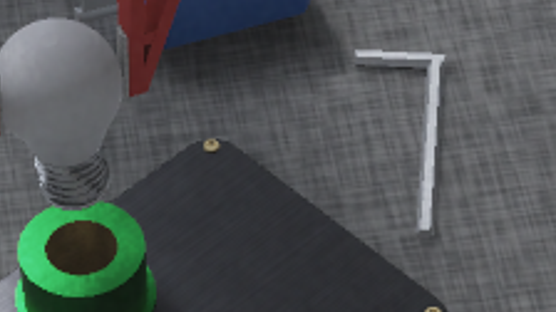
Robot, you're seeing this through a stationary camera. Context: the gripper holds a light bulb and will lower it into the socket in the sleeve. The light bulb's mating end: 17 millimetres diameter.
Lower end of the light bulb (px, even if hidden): (75, 185)
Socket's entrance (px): (81, 247)
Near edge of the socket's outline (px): (84, 275)
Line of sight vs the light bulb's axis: 41°
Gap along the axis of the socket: 23 mm
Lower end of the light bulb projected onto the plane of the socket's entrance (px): (81, 248)
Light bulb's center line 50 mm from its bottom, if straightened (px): (60, 37)
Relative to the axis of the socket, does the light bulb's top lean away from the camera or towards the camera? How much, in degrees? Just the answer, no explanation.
Towards, 1°
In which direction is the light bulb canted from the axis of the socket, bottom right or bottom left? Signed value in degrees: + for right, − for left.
3
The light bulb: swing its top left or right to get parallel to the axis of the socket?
Right
